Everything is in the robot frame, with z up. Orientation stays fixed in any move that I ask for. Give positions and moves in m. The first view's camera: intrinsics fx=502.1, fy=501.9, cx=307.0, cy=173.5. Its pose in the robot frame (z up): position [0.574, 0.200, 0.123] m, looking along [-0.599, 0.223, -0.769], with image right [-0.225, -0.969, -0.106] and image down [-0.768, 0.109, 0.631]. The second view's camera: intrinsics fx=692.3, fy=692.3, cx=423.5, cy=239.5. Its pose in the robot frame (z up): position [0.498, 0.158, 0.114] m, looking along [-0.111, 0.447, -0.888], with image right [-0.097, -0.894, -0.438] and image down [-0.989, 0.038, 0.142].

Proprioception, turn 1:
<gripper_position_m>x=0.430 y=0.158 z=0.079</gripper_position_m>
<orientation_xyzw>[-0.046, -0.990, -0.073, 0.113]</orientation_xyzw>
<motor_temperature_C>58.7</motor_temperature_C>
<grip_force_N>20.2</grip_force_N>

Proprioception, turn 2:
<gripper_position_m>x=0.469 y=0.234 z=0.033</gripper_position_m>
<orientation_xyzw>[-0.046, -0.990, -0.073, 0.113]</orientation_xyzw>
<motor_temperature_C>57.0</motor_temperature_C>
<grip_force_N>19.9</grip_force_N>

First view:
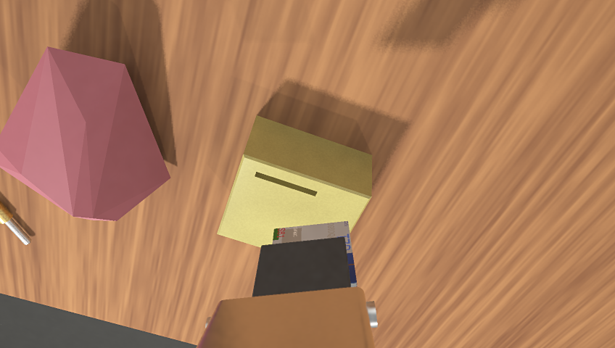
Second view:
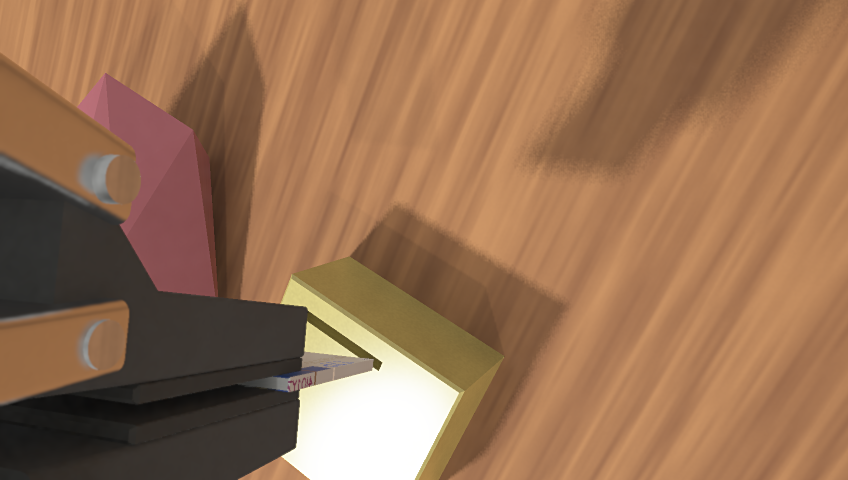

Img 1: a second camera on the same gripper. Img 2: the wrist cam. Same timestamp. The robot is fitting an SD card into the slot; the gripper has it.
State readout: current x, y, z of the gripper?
x=0.469 y=0.234 z=0.033

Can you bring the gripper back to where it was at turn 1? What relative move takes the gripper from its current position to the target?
x=-0.039 y=-0.076 z=0.046

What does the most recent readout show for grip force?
19.9 N

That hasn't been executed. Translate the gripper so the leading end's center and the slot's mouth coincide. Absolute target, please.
x=0.464 y=0.248 z=0.004
